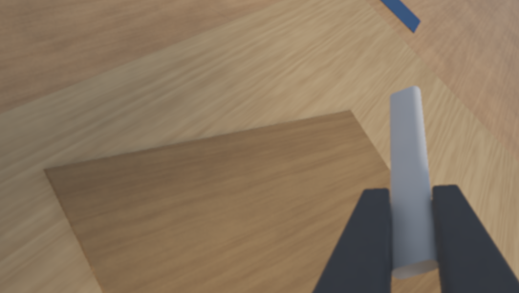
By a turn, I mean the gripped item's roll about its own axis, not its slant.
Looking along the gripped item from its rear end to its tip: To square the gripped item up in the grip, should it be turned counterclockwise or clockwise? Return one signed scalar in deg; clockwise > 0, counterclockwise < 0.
20.8
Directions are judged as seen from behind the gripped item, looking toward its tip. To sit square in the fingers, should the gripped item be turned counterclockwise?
no
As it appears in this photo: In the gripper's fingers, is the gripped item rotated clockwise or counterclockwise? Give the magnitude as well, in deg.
counterclockwise, 20.8°
